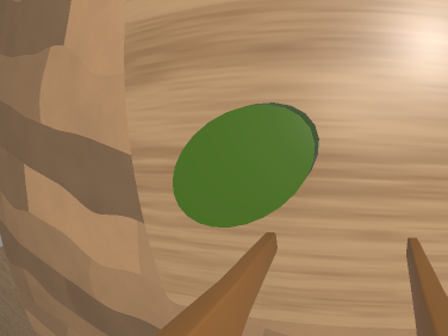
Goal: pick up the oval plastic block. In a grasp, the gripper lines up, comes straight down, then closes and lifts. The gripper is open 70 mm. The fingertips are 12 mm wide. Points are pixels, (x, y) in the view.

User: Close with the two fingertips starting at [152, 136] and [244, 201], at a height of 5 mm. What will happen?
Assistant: A finger hits the oval plastic block on the way in.
